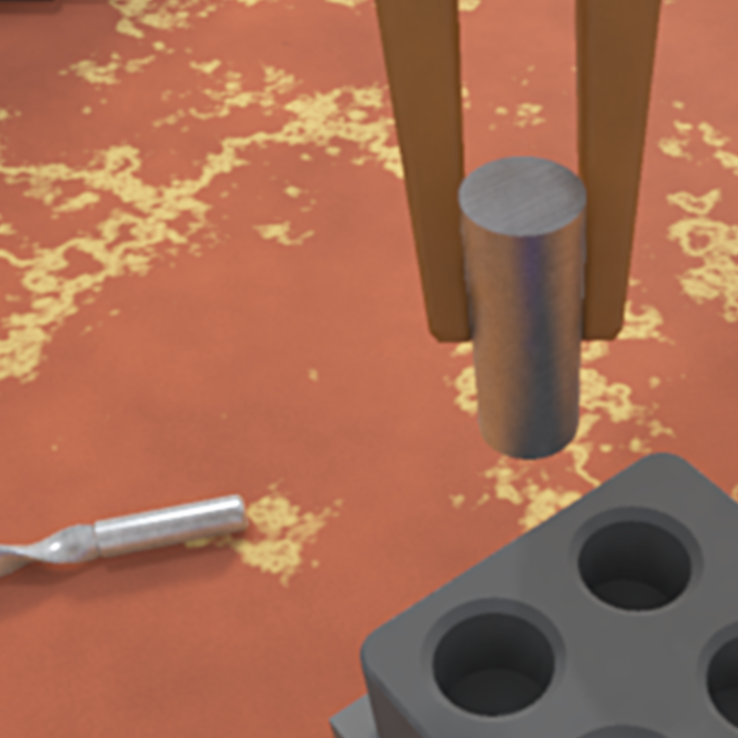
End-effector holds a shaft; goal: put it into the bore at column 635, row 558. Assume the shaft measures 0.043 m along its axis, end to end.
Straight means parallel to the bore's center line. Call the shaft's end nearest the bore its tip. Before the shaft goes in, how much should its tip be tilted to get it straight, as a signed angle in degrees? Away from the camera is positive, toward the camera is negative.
-2°
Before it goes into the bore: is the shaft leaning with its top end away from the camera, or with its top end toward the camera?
toward
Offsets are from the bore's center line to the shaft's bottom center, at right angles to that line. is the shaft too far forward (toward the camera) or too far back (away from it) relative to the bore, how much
too far back, 6 mm
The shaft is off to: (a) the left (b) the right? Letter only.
a
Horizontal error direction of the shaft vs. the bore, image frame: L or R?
L
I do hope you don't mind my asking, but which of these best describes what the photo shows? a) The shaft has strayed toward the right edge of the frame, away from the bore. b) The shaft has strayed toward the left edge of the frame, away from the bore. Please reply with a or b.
b
